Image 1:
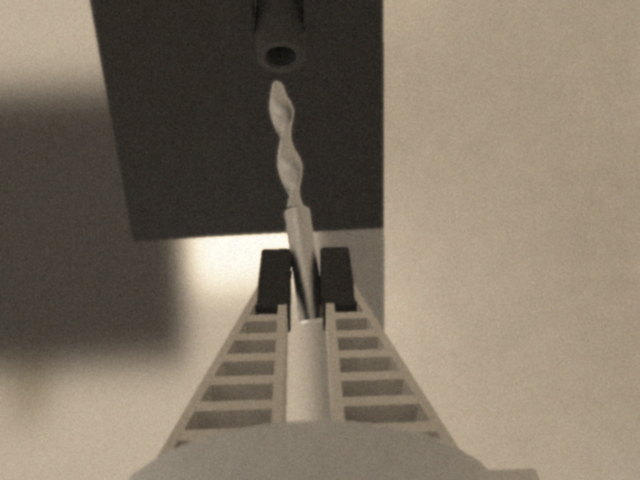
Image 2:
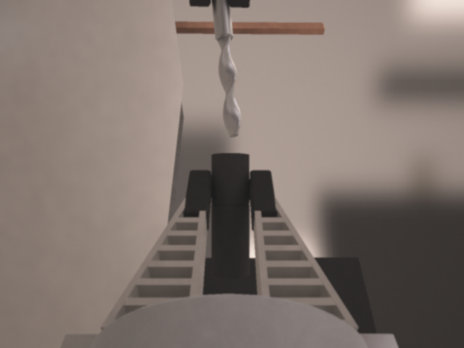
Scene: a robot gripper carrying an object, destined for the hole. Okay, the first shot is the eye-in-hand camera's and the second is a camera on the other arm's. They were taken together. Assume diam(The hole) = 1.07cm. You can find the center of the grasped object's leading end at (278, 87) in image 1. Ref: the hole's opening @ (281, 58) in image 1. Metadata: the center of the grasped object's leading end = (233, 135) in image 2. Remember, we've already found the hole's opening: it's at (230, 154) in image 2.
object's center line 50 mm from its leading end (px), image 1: (298, 222)
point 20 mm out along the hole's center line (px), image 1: (283, 109)
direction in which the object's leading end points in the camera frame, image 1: [-0.15, -0.96, 0.25]
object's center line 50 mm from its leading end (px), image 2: (223, 29)
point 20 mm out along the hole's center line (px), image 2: (230, 110)
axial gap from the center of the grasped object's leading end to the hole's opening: 9.1 mm
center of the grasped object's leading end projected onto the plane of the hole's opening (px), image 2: (233, 155)
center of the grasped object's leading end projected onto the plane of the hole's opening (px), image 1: (277, 65)

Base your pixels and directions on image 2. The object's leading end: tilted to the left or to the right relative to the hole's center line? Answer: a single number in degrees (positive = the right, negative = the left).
+6

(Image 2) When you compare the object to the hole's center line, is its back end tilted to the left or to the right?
left

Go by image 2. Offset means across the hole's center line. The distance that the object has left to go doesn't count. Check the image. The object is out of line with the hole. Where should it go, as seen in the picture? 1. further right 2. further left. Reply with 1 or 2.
2

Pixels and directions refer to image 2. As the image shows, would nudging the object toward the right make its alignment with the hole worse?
Yes

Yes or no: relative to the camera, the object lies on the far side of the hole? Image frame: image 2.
Yes

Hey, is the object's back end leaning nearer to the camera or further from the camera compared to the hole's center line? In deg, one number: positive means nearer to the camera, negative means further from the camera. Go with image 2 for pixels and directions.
0

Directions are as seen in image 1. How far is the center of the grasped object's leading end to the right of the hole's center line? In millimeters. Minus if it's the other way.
-1.4

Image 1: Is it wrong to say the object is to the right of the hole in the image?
Yes
